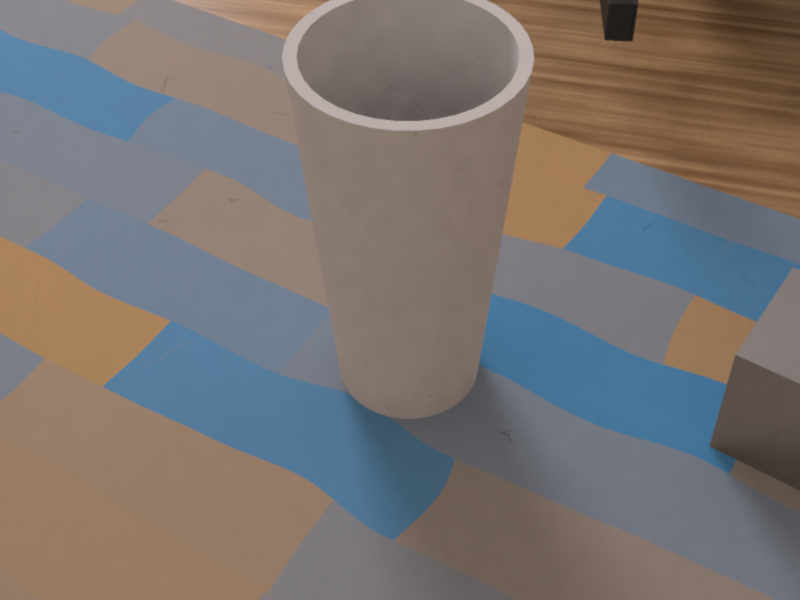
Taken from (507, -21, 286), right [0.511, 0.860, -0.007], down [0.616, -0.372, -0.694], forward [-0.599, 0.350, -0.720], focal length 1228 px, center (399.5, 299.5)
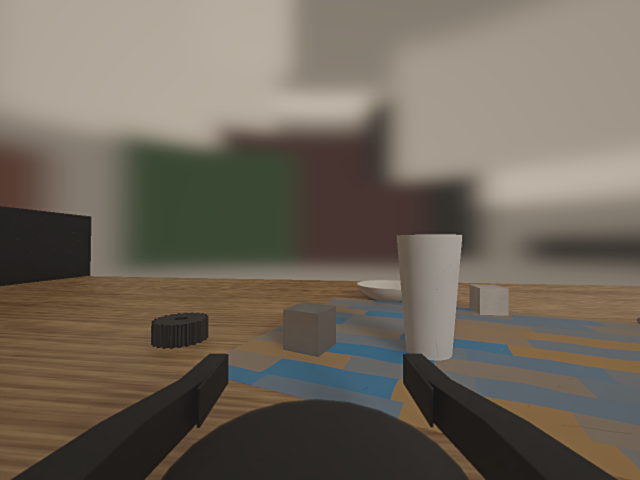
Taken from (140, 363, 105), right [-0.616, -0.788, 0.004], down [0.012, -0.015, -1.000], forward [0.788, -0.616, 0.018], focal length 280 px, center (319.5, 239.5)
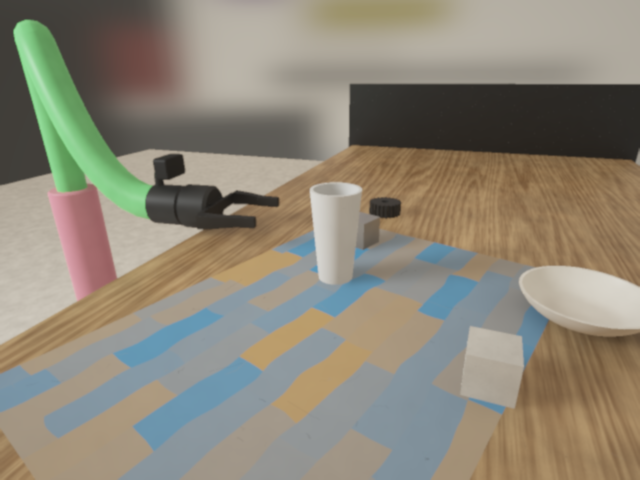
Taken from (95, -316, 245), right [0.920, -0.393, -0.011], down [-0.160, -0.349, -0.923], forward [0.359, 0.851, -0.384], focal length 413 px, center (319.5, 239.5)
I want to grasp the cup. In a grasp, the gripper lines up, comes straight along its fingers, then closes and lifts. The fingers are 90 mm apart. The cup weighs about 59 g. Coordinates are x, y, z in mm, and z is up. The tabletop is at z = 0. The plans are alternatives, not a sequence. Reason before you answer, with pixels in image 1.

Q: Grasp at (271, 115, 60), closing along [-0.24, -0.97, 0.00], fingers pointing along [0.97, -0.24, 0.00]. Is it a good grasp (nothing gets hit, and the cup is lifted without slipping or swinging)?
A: Open fingertips: (239, 195) and (540, 135)
Their height above the table: 60 mm
Way in: clear.
The fingers overlap it by 2 mm from their tips.
They meet a corner or a slope.
That's too steep for friction to hold.
Answer: No

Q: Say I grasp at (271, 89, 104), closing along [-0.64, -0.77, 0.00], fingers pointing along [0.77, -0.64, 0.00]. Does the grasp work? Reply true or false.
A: Open fingertips: (130, 48) and (476, 80)
Their height above the table: 104 mm
Way in: a finger hits the cup at (487, 15).
Answer: false
